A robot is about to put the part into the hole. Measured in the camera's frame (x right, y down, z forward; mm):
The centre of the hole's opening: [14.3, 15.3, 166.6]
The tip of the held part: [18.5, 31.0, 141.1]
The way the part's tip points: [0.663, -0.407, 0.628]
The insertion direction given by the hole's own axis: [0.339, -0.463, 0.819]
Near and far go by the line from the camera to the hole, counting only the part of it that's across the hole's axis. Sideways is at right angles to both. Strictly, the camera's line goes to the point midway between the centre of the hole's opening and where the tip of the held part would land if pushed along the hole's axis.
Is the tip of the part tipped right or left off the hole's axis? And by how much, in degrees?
20.2 deg right
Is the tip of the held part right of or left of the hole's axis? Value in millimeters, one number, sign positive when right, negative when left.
+13.9
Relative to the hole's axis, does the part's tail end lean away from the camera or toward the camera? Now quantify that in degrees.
8.6 deg away
